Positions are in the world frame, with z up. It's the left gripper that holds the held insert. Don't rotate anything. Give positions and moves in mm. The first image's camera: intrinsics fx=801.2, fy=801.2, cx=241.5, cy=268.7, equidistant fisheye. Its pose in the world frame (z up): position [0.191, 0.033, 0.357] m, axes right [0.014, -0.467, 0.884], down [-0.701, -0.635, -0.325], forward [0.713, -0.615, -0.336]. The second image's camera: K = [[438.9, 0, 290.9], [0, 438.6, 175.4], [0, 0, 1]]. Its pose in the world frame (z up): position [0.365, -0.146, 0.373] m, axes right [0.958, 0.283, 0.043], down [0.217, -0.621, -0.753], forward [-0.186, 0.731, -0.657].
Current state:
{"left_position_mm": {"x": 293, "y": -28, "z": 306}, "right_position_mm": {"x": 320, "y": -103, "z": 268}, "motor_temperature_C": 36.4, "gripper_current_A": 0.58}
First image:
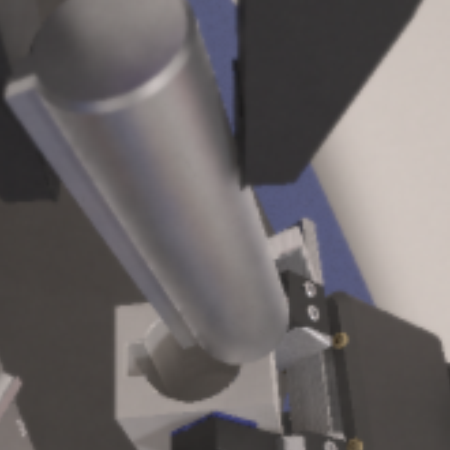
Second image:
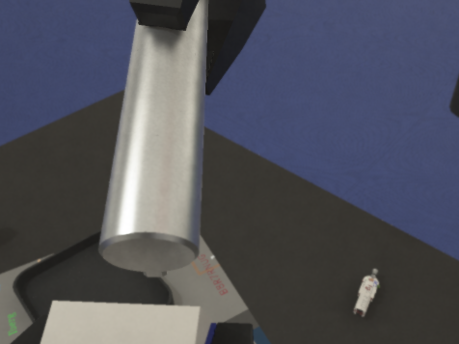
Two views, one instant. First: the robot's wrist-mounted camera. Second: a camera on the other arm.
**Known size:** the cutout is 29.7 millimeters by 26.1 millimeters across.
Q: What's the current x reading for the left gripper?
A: 293 mm
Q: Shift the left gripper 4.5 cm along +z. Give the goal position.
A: {"x": 293, "y": -28, "z": 351}
